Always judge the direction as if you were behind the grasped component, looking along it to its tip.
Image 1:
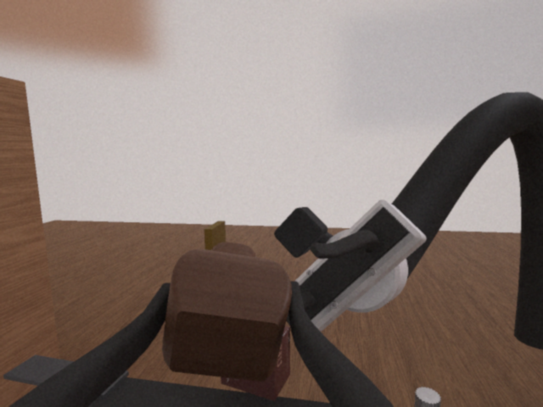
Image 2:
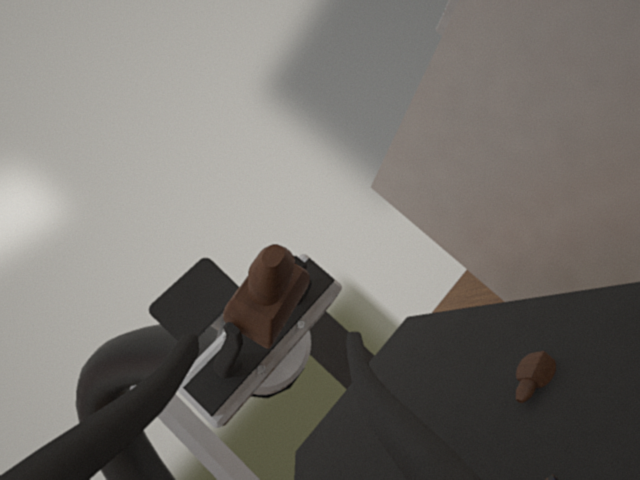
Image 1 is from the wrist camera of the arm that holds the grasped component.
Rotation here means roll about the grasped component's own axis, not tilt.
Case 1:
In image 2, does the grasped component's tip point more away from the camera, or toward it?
toward

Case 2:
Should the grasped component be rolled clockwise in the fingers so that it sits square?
no
